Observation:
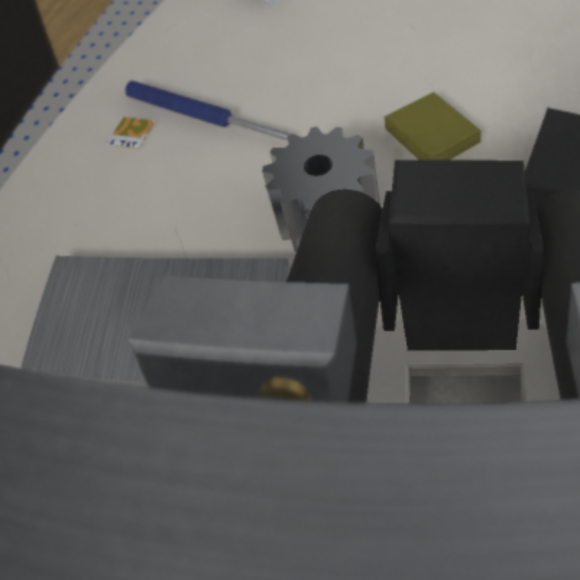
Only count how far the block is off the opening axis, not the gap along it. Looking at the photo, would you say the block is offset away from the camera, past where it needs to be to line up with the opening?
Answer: No
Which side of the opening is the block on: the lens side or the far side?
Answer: the lens side
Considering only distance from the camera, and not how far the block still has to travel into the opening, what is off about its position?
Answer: It is too close to the camera
